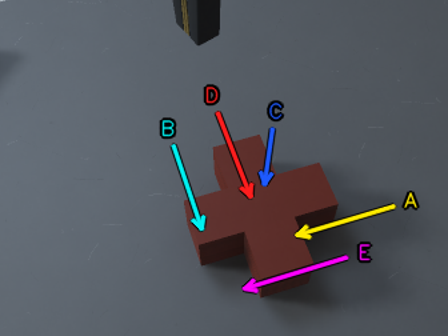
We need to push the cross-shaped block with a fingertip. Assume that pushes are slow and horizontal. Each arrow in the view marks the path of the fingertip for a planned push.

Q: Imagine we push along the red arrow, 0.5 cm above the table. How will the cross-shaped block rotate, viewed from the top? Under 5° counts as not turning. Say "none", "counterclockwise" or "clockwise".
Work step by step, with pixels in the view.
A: The push goes from (218, 113) to (250, 196).
In the view, it goes mostly down.
The center of mass is at (260, 214). Projected to the push's height, it's at (259, 221).
The push's line passes through the center of mass.
Pushing down, through the center of mass, slides it with almost no turn.
Answer: none
